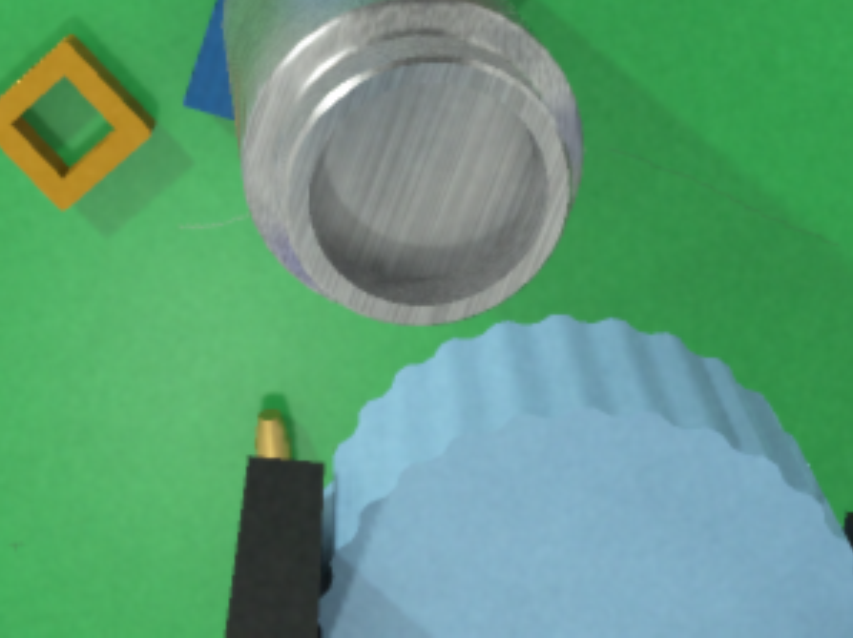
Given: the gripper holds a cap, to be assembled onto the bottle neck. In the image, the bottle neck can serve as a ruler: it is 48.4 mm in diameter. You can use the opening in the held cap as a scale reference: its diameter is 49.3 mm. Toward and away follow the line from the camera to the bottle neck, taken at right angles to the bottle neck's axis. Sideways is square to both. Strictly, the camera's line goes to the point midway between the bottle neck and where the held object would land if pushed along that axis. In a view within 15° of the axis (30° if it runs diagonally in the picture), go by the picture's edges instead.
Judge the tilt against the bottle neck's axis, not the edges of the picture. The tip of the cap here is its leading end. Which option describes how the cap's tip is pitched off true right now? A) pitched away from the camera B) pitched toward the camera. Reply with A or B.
A
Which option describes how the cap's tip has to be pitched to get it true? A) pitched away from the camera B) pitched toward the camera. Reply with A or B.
B
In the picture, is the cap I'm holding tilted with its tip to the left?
No
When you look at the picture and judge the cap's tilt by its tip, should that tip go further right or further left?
The tip should go further left.
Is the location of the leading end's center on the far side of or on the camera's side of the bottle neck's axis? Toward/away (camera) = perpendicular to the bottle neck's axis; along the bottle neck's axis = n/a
Far side
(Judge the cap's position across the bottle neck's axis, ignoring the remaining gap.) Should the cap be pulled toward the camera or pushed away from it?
pulled
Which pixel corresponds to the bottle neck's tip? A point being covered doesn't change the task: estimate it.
(428, 196)
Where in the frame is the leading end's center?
(565, 542)
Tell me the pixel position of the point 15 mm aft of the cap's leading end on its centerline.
(584, 631)
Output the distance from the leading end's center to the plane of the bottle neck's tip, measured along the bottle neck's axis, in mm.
85.5 mm
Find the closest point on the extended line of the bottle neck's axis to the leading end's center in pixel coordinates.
(561, 513)
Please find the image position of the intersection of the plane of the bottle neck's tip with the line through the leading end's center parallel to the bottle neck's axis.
(431, 217)
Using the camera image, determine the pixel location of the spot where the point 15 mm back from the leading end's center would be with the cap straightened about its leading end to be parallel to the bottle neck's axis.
(603, 635)
